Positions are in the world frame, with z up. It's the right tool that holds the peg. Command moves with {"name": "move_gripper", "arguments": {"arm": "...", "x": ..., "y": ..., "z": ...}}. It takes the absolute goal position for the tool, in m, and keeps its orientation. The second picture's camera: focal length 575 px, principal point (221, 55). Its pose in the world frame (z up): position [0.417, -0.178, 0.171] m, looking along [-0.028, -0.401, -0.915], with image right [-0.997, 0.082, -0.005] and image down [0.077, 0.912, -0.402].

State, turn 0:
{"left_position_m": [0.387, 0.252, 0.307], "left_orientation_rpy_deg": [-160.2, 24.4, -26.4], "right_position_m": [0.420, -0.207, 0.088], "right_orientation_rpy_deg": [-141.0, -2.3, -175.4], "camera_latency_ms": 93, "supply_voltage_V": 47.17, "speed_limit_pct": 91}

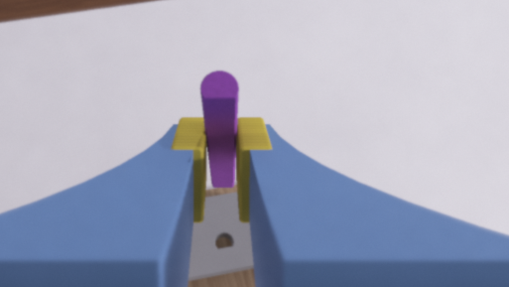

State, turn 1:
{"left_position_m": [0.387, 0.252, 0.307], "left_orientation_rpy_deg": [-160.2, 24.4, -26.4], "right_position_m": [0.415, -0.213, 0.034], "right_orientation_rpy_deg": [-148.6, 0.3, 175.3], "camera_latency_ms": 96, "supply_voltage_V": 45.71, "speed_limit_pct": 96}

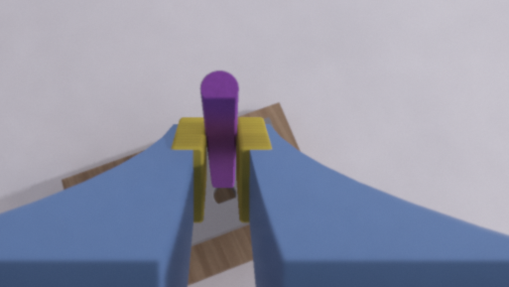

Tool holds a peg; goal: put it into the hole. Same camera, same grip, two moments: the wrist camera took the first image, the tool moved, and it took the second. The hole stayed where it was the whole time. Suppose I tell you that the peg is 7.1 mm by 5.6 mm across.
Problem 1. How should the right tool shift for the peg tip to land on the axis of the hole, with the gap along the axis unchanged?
{"name": "move_gripper", "arguments": {"arm": "right", "x": 0.415, "y": -0.212, "z": 0.034}}
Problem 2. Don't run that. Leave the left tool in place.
{"name": "move_gripper", "arguments": {"arm": "left", "x": 0.387, "y": 0.252, "z": 0.307}}
